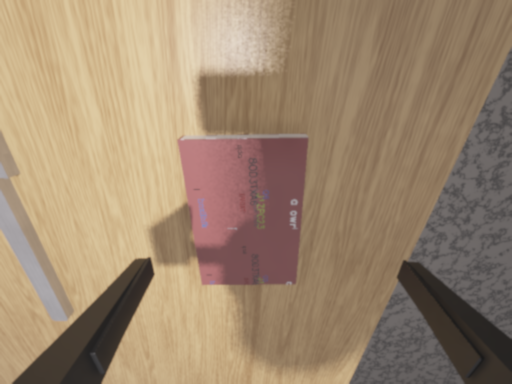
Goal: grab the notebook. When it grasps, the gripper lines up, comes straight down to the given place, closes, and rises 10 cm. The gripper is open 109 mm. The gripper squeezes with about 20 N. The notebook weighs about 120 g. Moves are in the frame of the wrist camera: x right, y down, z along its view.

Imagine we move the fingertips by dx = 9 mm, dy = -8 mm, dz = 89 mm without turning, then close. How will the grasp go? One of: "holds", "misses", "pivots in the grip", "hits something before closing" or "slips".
hits something before closing
